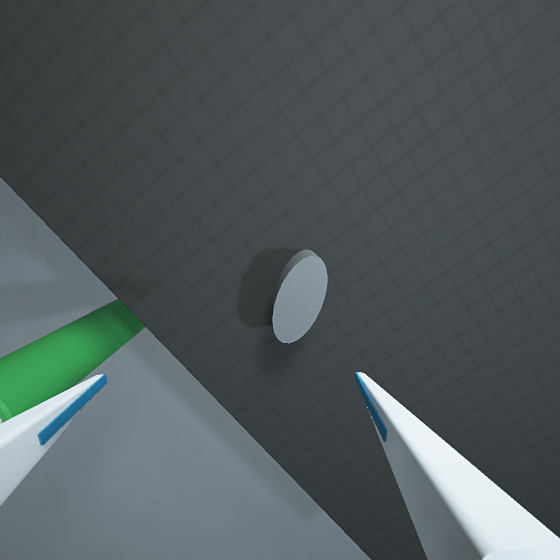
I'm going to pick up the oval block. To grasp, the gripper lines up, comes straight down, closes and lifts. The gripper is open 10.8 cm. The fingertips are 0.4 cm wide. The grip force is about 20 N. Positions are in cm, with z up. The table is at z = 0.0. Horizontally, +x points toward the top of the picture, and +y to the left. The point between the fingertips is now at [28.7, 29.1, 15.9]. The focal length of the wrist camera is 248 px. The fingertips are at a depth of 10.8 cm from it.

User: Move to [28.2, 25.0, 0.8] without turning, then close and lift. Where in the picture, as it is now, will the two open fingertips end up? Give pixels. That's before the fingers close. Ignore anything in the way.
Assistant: [245, 290] and [349, 289]

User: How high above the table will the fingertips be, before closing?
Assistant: 0.8 cm

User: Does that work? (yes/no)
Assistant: yes

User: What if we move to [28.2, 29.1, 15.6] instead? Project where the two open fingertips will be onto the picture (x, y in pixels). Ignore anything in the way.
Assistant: [113, 383] and [351, 381]

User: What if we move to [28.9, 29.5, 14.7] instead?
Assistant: [114, 359] and [339, 357]

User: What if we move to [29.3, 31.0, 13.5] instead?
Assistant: [99, 339] and [305, 338]

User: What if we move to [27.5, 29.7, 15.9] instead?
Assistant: [98, 402] and [339, 400]
